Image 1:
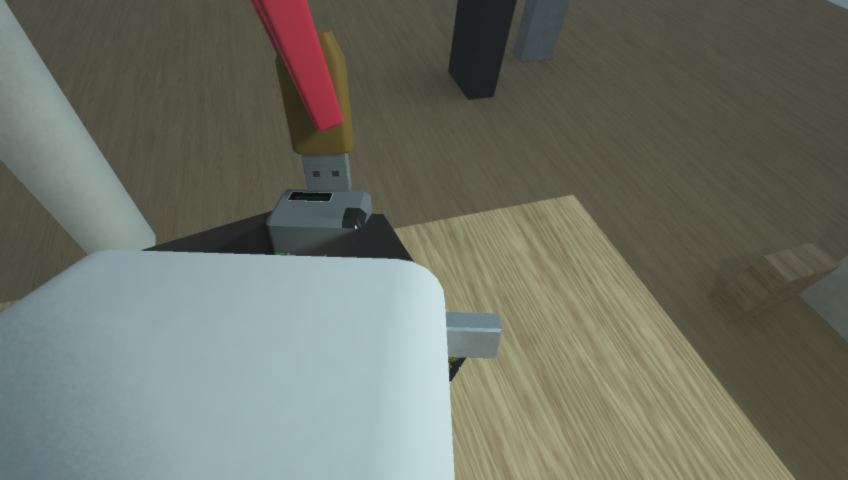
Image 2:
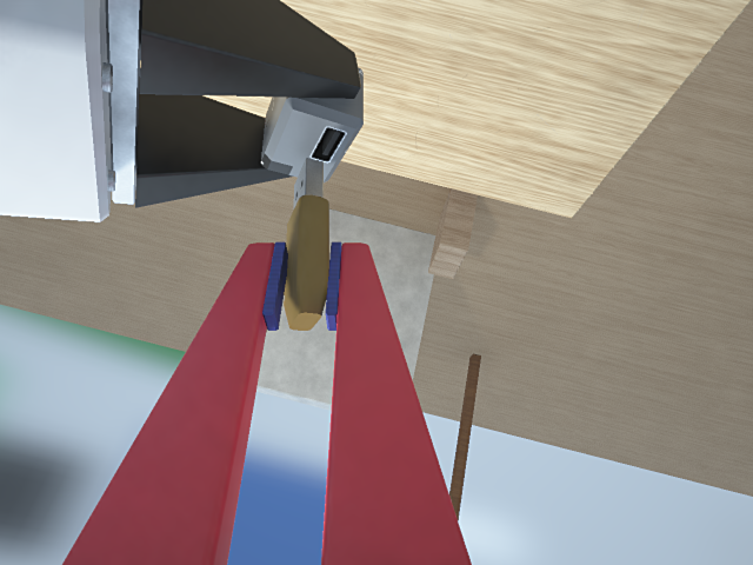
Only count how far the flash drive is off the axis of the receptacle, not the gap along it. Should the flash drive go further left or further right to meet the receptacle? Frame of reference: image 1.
left

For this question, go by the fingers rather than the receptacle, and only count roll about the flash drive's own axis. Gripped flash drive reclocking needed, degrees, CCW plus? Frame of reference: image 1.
+23°

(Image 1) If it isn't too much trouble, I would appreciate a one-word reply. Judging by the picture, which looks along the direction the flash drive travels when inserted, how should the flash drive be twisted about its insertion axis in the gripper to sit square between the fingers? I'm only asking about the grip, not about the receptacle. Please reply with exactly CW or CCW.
CCW

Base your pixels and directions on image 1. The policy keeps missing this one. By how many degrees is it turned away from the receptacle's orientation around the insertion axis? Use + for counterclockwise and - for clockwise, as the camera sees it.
3°

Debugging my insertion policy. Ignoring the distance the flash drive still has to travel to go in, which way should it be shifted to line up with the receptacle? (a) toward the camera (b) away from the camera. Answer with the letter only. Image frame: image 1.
b

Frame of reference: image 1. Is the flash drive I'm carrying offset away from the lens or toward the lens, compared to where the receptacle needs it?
It's offset toward the lens.
